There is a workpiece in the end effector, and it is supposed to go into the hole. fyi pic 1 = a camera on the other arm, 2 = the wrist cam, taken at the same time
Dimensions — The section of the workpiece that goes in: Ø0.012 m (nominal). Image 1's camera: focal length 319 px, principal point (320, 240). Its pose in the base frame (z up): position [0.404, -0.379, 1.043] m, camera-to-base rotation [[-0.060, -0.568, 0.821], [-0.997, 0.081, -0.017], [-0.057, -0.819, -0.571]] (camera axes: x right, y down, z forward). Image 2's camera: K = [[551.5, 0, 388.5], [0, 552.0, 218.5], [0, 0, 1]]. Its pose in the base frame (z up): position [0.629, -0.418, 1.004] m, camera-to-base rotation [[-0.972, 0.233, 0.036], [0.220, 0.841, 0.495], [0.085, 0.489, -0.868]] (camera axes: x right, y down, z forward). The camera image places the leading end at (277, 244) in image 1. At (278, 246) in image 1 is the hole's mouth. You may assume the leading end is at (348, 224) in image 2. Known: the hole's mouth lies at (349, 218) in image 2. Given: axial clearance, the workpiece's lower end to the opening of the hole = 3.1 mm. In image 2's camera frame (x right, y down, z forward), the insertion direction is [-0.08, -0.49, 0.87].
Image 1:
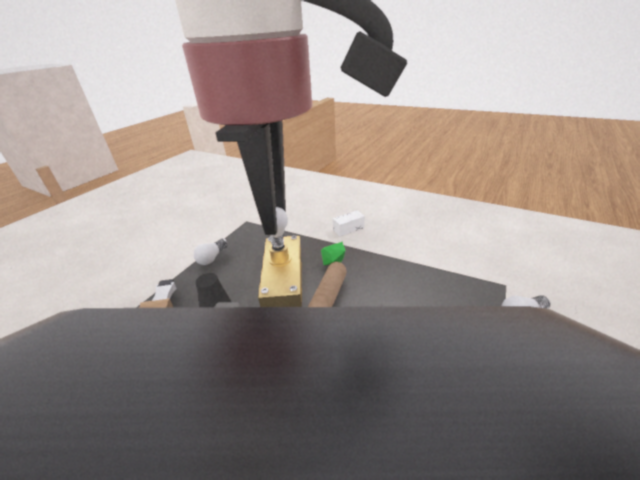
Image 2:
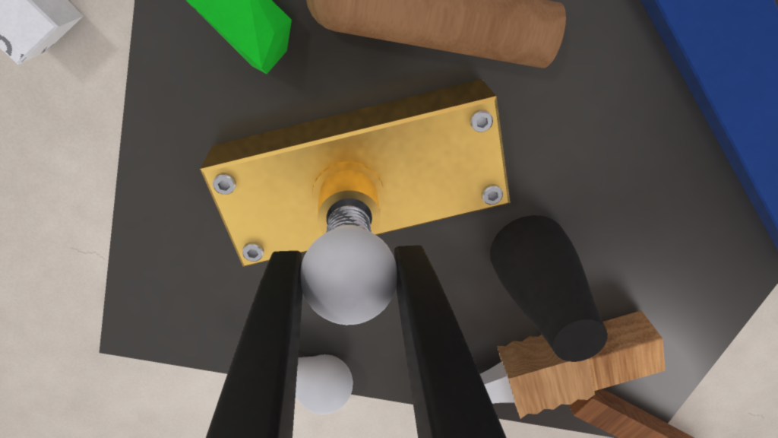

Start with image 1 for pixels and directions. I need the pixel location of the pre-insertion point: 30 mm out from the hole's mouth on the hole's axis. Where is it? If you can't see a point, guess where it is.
(273, 219)
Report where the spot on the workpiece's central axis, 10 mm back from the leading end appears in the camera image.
(276, 235)
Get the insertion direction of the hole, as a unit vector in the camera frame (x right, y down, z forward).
[0.06, 0.82, 0.57]
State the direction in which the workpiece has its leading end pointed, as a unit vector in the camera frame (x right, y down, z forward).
[0.00, 0.82, 0.57]
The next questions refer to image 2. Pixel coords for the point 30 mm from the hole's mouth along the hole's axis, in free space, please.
(352, 283)
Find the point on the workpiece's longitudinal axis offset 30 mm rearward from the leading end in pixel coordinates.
(349, 285)
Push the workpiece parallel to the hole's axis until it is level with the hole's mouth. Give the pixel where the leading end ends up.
(348, 218)
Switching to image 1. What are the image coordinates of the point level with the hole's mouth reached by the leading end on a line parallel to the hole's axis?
(278, 246)
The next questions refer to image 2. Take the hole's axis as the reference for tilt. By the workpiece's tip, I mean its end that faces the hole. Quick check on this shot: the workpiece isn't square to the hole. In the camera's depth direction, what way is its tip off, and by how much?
Away from the camera, 3°
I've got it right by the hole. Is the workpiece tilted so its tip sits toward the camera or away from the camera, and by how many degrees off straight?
Tip away from the camera, 3°
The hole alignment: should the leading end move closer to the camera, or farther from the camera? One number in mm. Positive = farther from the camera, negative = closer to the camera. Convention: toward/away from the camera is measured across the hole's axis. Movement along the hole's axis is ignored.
-0.1
